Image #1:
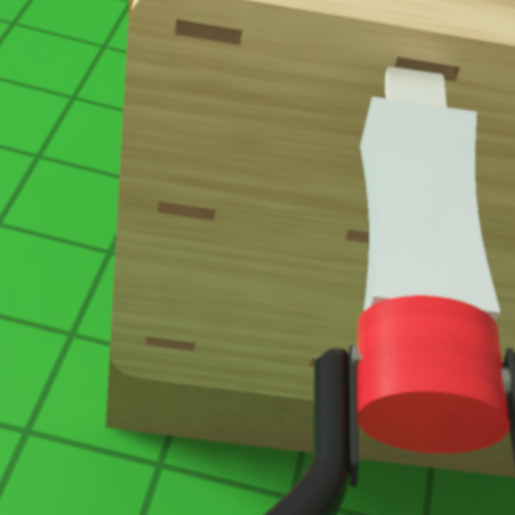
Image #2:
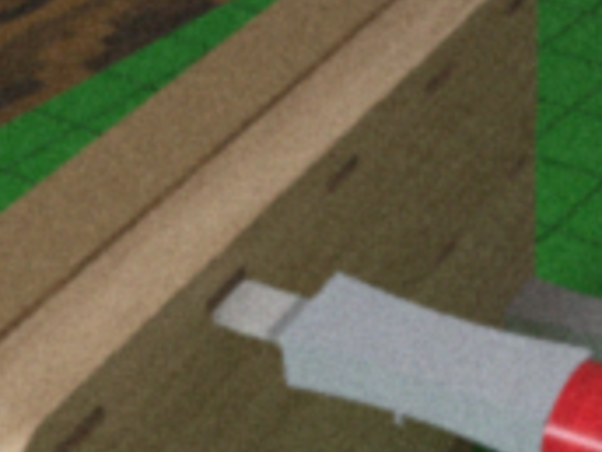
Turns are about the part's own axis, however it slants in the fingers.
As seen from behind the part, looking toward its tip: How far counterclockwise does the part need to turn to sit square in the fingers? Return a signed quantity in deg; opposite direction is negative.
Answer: 8
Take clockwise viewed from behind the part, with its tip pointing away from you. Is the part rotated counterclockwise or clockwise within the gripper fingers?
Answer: Clockwise
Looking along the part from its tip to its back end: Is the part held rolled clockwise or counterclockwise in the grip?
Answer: Counterclockwise
